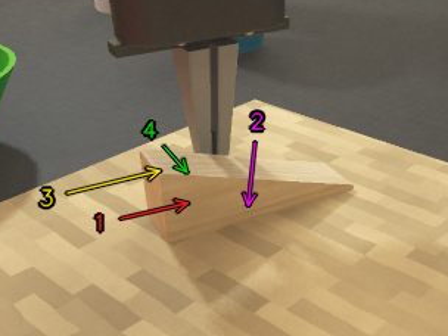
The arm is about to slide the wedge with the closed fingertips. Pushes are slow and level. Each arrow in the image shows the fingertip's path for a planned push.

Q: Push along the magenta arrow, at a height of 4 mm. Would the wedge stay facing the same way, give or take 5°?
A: No.
